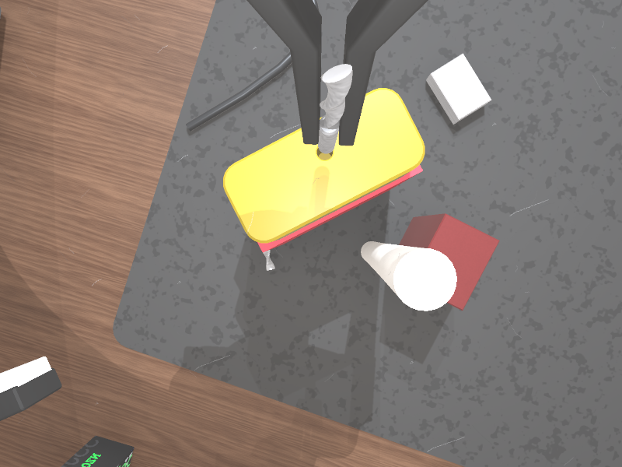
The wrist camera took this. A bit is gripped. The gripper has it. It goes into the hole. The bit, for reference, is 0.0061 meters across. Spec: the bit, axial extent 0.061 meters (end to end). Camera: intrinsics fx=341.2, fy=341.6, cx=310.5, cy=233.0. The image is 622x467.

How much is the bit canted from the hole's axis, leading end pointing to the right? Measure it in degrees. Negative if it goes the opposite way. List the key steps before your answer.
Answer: Leading end at x=326, y=145
50 mm back along its center line: x=333, y=95
If it were straight, that would be at x=327, y=91
The difference has a component of 6.5 px to the right
At about 4.54 px/mm, that's 6.5 / 4.54 = 1.4 mm
Its tail end leans asin(1.4 / 50) = 2° that way, so its leading end points to the left
So: -2

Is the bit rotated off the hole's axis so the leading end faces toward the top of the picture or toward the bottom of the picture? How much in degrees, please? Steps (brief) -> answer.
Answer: Leading end at x=326, y=145
50 mm back along its center line: x=333, y=95
If it were straight, that would be at x=327, y=91
The difference has a component of 3.8 px toward the bottom of the picture
At about 4.57 px/mm, that's 3.8 / 4.57 = 0.8 mm
Its tail end leans asin(0.8 / 50) = 1° that way, so its leading end points toward the top of the picture
So: up, 1°

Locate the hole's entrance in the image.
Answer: x=324, y=151

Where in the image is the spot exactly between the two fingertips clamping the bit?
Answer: x=329, y=127

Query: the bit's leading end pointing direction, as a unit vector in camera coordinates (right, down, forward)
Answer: [0.01, -0.03, 1.00]

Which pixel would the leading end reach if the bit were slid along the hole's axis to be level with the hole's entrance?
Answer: x=326, y=151
